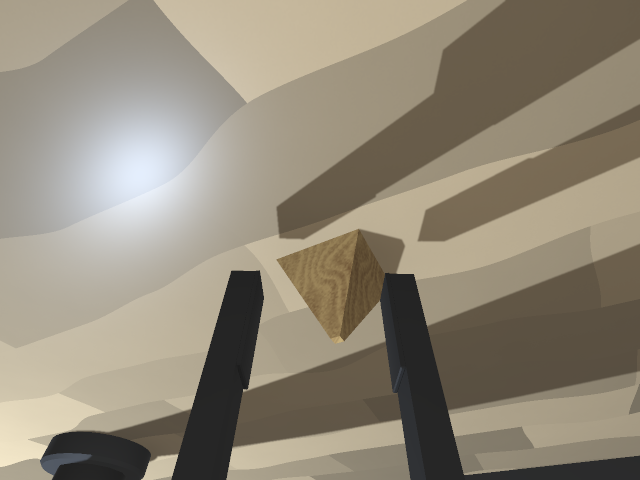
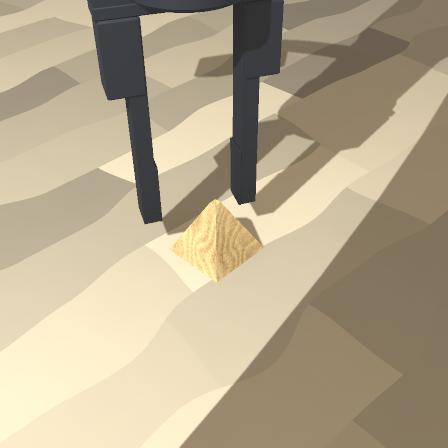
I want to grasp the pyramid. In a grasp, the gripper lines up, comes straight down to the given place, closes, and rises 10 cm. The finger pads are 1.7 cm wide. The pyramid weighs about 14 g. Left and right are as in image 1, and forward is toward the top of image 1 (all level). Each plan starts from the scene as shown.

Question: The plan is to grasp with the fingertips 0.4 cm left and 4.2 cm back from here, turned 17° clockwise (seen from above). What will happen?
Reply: The fingers miss it, and close on air.

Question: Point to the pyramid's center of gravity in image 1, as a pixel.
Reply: (336, 289)

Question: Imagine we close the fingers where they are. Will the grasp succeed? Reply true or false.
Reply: false

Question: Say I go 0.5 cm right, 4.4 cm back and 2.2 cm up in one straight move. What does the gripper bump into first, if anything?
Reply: Nothing

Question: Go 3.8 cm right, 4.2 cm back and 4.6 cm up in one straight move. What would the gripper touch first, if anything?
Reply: Nothing
